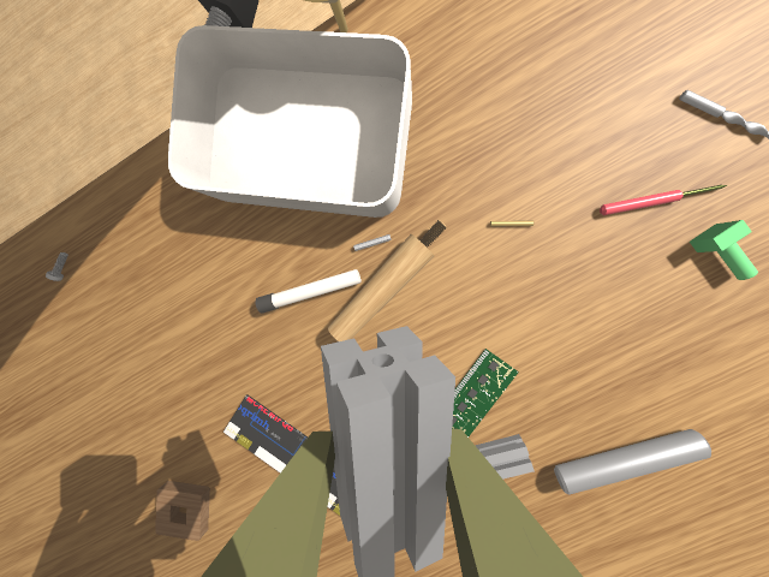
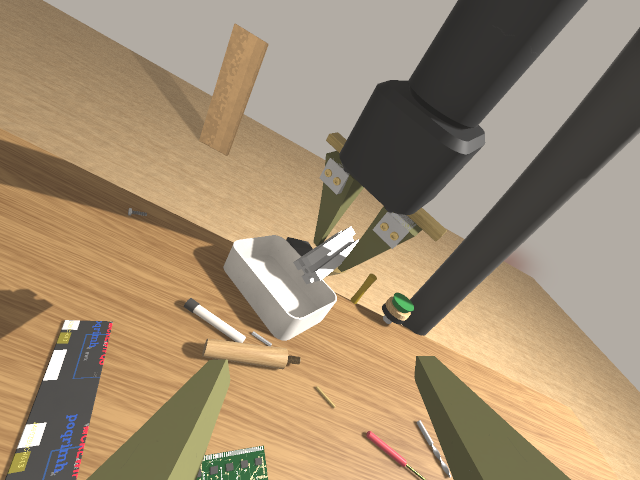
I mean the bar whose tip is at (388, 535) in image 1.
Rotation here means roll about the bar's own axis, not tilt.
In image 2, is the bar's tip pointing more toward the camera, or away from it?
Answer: toward

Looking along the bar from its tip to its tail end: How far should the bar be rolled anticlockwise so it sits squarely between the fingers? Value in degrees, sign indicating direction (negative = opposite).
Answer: 22.0
